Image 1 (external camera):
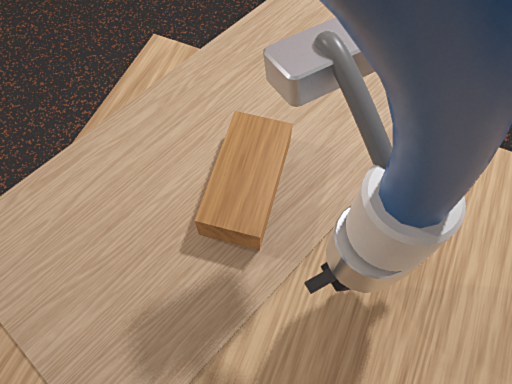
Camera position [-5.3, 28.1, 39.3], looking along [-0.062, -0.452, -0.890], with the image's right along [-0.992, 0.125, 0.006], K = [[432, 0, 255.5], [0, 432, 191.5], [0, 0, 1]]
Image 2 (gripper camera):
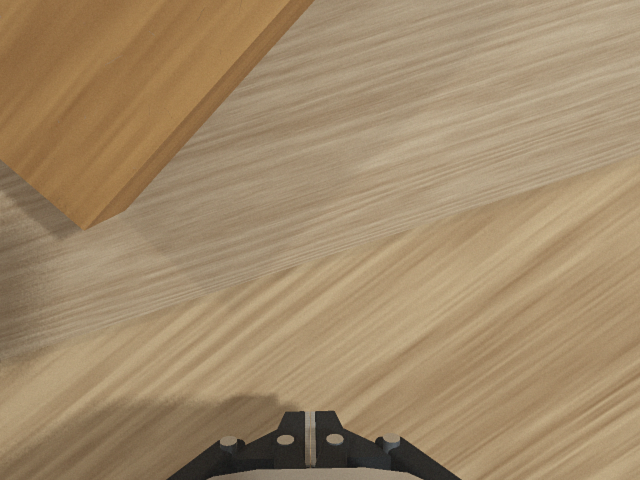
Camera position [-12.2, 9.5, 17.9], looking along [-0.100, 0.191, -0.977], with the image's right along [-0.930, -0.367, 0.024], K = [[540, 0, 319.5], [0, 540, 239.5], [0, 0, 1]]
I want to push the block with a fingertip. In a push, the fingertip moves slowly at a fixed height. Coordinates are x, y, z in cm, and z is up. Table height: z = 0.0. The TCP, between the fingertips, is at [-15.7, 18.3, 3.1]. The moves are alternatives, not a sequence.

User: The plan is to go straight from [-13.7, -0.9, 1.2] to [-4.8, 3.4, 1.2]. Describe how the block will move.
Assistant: It slides, and turns counterclockwise by about 40° (seen from above).

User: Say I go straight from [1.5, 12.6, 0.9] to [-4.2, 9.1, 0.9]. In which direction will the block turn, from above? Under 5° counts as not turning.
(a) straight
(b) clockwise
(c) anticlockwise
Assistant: c

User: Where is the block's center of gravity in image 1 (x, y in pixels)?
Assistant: [246, 177]
